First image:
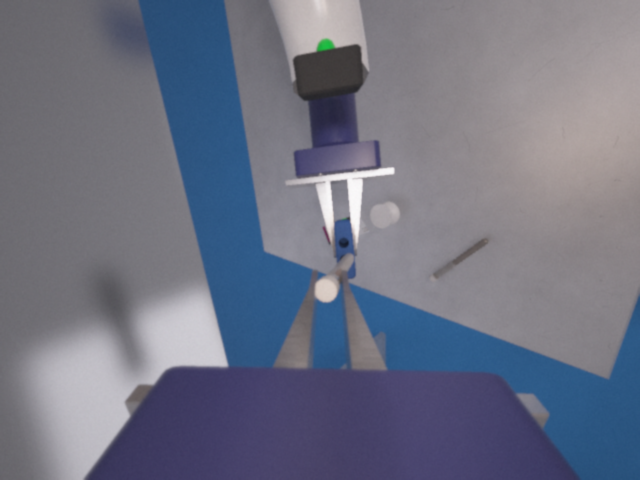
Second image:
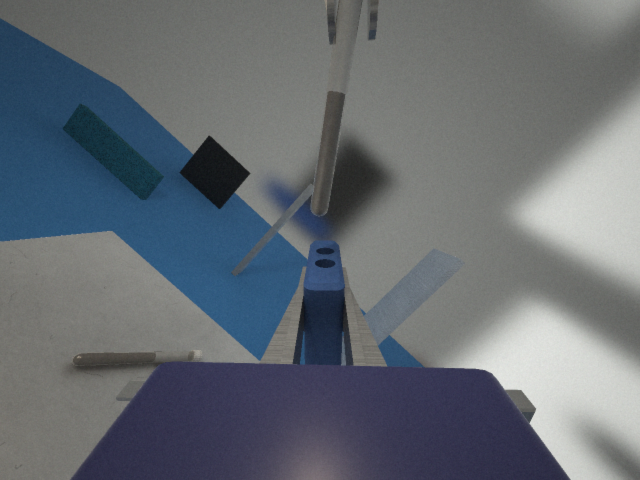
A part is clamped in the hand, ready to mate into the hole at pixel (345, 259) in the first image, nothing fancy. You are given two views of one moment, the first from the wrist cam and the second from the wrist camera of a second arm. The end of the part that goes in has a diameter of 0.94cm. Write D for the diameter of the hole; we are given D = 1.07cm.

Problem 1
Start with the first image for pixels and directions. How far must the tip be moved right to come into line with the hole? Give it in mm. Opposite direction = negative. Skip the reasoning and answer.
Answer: -4

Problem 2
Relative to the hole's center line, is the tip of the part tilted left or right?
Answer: Right

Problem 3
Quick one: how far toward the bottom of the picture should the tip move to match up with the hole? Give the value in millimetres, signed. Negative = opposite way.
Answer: 6

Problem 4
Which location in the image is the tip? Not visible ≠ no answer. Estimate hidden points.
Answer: [349, 257]

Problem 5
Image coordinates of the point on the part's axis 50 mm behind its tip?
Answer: [341, 268]

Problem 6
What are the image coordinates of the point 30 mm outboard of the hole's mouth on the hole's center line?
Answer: [345, 265]

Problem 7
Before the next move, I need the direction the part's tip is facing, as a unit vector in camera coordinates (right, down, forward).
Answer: [0.24, -0.09, 0.97]

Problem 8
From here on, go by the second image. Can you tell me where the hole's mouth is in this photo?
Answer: [325, 250]

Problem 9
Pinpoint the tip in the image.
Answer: [317, 215]

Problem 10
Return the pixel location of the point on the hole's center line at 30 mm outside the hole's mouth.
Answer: [325, 199]

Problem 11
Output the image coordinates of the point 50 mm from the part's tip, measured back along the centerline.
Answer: [333, 110]

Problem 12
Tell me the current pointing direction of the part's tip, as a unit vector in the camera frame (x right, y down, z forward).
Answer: [-0.15, 0.92, 0.35]

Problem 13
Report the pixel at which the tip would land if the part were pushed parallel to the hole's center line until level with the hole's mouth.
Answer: [317, 254]

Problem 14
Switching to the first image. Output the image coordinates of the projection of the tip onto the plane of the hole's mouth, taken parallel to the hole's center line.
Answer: [348, 253]
